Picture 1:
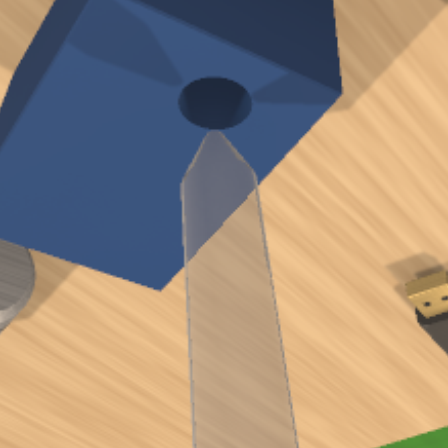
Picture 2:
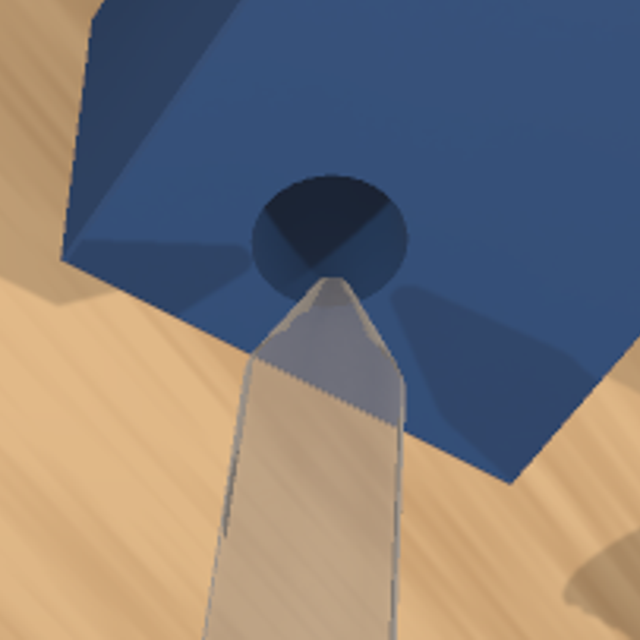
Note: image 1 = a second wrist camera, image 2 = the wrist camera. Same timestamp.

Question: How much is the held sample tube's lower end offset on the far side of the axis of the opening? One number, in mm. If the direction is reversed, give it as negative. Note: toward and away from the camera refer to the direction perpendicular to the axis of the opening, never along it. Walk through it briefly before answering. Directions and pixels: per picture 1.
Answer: Picture 1: tip at (214, 136), opening at (215, 103)
Picture 2: tip at (332, 291), opening at (329, 242)
Let g be the gap along the axis, d the offset away from picture 1's camera, and s the offset to the right in picture 1
s ≈ 0.3 mm
In picture 1 it looks 4.8 mm out along the axis: 0.71 g + 0.7 d = 4.8
In picture 2 it looks 3.4 mm out along the axis: 0.57 g - 0.8 d - 0.19 s = 3.4
Solving: g = 6.5 mm, d = 0.3 mm
So: +0.3
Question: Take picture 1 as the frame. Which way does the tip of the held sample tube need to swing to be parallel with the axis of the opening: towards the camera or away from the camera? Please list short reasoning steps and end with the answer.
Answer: If it were straight, the held sample tube would be seen about 48° from end-on
It's seen about 44° from end-on
Its rear end leans 48 - 44 = 4° towards the camera, so its tip points away from the camera
So: towards
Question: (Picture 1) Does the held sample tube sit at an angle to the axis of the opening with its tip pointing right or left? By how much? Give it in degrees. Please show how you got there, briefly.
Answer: Tip at (214, 136)
30 mm back along its center line: (232, 318)
If it were straight, that would be at (199, 331)
The difference has a component of 32.3 px right
At about 8.6 px/mm, that's 32.3 / 8.6 = 3.8 mm
Its rear end leans asin(3.8 / 30) = 7° that way, so its tip points left
So: 7° left
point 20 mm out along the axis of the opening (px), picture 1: (206, 212)
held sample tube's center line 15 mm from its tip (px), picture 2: (317, 452)
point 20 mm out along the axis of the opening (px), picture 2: (352, 429)
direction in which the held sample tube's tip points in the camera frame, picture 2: [0.12, -0.45, 0.89]
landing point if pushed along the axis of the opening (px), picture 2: (326, 238)
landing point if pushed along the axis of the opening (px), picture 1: (216, 105)
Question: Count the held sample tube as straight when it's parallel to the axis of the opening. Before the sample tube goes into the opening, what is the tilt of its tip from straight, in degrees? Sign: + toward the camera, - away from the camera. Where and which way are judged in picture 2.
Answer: +3°
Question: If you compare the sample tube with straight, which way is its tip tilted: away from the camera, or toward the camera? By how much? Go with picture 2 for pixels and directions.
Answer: Toward the camera, 3 degrees
